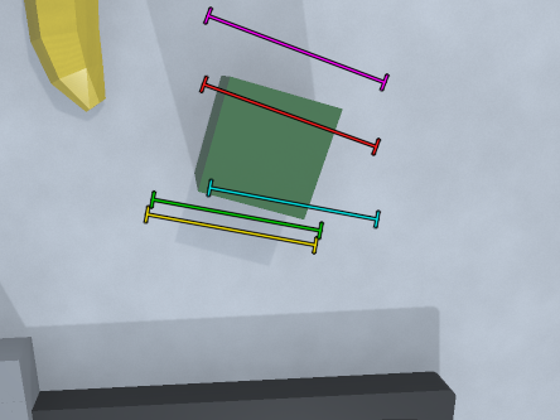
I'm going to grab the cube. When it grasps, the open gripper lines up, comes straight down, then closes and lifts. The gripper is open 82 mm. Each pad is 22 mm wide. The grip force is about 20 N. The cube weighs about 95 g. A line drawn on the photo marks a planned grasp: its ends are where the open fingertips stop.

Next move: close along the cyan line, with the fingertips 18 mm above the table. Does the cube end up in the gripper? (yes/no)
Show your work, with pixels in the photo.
Open fingertips: [209, 187] and [377, 219]
Way in: a finger hits the cube at [211, 195].
Answer: no
